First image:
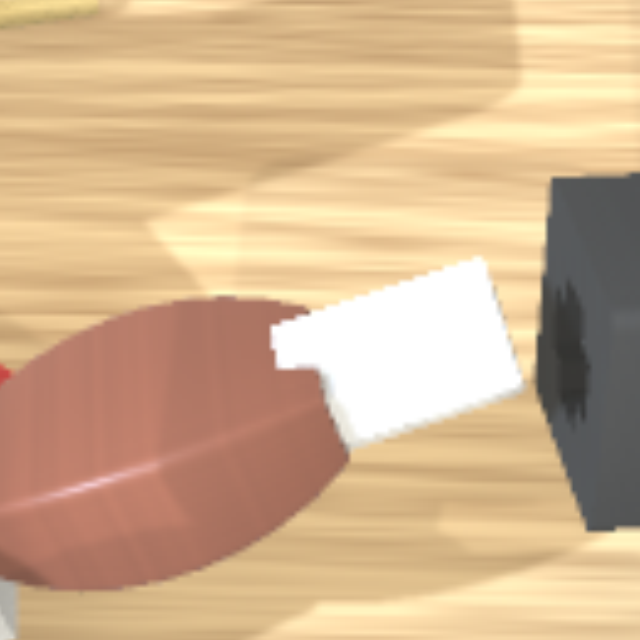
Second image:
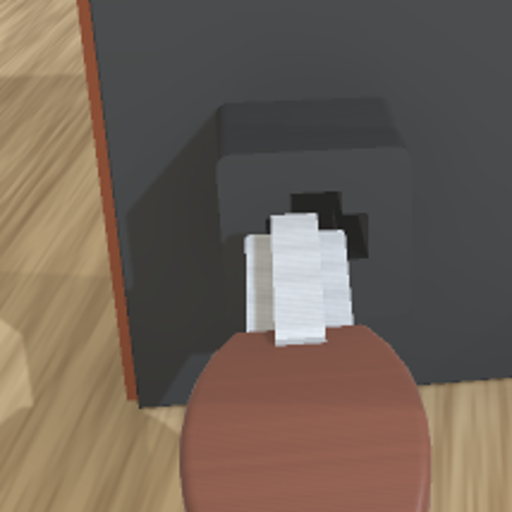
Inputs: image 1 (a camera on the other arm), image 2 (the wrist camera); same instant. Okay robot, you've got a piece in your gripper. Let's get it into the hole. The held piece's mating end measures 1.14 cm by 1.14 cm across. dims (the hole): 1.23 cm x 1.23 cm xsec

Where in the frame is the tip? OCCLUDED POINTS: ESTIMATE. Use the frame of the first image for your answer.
[504, 324]

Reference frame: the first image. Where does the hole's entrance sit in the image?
[570, 354]

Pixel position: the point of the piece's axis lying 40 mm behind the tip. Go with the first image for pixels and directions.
[69, 468]

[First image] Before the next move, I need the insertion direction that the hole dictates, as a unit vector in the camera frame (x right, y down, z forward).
[0.98, -0.08, 0.19]

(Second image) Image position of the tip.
[296, 247]

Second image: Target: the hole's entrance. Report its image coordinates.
[317, 238]

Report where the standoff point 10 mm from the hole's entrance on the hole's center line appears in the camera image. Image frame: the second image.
[324, 275]

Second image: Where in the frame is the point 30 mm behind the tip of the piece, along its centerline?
[307, 455]

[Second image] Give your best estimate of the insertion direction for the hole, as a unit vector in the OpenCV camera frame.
[-0.19, -0.46, 0.87]

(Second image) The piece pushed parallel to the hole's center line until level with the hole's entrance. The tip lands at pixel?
[293, 228]

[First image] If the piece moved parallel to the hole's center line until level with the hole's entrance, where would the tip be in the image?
[564, 320]

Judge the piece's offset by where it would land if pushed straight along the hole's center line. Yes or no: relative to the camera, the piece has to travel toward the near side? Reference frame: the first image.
Yes

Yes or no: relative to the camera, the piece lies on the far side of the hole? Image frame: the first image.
Yes

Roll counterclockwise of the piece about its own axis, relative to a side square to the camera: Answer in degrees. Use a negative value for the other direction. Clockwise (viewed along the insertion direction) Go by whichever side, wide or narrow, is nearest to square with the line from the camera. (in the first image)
-34.9

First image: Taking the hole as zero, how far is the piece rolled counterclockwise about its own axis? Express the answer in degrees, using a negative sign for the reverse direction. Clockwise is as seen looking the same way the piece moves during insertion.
1.2

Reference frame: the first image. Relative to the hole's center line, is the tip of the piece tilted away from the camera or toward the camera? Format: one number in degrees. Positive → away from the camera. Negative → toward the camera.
-13.0

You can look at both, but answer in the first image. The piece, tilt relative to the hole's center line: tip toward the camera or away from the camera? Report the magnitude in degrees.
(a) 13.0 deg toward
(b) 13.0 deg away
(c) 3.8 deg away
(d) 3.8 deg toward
a

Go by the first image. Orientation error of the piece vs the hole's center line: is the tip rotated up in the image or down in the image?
up

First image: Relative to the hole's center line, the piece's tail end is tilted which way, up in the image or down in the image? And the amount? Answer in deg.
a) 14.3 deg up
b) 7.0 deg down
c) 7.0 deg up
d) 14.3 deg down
d

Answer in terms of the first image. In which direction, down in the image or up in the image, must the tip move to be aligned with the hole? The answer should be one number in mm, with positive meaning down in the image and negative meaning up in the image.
2.9

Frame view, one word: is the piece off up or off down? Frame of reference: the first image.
up
